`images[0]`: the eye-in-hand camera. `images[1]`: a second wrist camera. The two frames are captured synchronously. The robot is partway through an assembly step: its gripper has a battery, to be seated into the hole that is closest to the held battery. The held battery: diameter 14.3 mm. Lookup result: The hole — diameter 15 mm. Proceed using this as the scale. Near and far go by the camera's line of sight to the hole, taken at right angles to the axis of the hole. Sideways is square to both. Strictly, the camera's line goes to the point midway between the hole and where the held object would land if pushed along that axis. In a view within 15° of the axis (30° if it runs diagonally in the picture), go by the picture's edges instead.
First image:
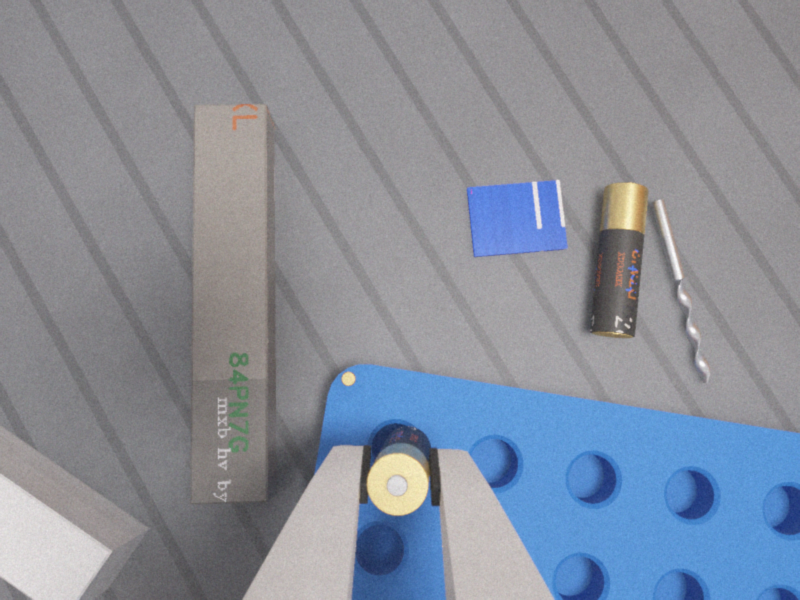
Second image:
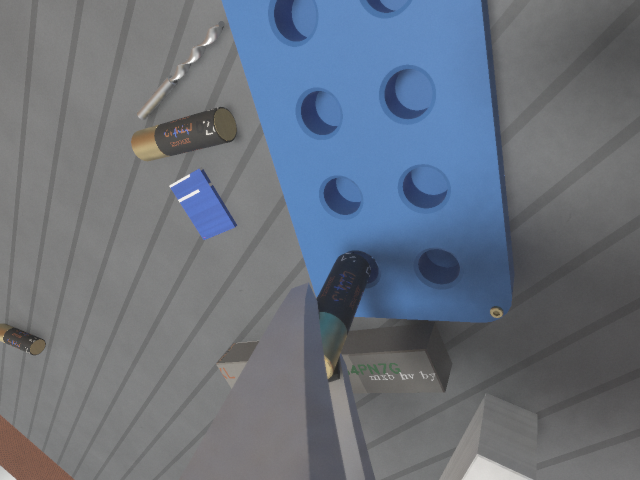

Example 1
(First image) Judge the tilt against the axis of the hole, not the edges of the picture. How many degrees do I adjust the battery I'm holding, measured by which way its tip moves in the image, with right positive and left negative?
-5°
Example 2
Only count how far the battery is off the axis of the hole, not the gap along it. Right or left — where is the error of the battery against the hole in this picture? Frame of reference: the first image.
Right
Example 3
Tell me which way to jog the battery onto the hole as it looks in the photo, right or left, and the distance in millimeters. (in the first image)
Left, 3.5 millimeters
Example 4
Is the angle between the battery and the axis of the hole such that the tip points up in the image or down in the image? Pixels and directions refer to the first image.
up
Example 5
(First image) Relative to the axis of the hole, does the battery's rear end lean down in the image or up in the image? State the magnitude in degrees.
down, 4°
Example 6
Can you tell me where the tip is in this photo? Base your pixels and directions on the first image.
(407, 449)
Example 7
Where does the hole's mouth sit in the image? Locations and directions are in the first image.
(395, 448)
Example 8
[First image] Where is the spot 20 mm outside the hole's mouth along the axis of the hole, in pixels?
(397, 454)
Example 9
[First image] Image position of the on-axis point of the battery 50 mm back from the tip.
(397, 484)
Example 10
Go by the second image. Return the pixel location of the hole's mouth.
(359, 269)
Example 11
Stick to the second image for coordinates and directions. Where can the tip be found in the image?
(352, 267)
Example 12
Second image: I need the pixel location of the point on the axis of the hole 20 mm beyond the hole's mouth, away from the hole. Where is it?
(340, 298)
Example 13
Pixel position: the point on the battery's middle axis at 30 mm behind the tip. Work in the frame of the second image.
(329, 319)
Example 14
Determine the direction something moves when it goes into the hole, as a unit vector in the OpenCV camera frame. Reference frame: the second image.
[0.41, -0.47, 0.78]
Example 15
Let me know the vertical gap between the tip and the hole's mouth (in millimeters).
4.1 mm
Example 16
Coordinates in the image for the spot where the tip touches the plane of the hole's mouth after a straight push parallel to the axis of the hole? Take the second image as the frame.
(356, 262)
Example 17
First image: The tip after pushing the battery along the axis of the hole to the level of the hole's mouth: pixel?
(407, 448)
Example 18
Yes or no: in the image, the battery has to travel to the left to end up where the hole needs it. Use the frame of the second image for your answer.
No
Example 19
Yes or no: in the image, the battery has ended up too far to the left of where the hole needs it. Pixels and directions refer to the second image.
Yes
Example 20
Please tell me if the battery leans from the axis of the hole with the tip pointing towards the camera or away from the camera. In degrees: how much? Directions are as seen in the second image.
0°
